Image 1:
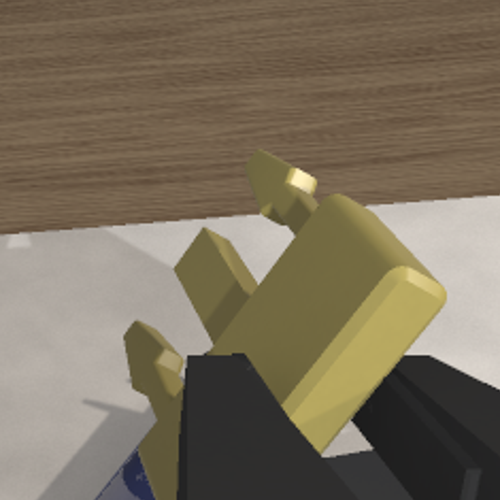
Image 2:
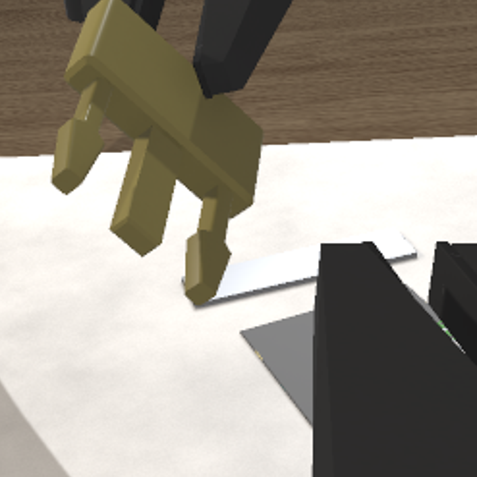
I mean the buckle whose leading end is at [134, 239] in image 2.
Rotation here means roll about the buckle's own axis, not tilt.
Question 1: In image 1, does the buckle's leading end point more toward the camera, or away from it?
Away

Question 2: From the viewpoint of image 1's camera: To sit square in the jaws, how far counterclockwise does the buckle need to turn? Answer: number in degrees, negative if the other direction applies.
29

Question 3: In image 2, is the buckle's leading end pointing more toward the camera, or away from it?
Toward
